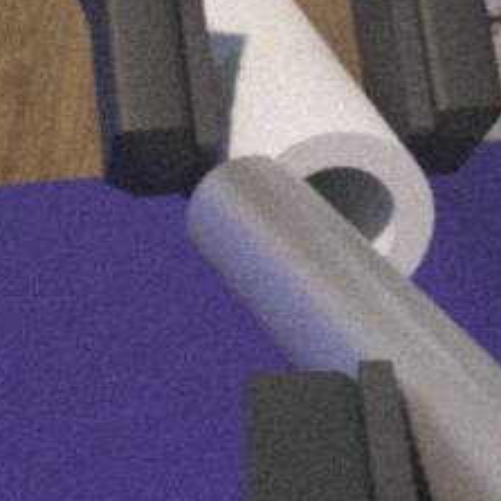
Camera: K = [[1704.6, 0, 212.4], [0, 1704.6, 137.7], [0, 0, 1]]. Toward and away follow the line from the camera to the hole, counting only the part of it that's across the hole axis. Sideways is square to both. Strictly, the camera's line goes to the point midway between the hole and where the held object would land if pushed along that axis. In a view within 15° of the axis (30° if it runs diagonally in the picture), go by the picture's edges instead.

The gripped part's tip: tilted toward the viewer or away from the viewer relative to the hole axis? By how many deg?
6 deg toward
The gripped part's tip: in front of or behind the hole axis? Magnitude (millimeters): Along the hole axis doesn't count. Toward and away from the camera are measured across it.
6.1 mm in front
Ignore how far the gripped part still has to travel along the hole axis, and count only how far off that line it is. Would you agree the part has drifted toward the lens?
Yes
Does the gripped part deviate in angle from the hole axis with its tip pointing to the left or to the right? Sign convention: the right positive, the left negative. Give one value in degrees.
-9
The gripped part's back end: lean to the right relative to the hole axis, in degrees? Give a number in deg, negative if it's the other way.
+9
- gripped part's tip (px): [246, 213]
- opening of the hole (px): [336, 225]
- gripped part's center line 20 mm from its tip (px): [350, 324]
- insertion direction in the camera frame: [-0.17, -0.35, 0.92]
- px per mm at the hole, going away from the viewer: 10.7
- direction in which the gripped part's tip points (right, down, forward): [-0.35, -0.35, 0.87]
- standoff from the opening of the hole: 2.7 mm
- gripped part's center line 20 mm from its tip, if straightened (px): [299, 326]
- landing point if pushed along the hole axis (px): [240, 200]
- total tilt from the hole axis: 11 deg
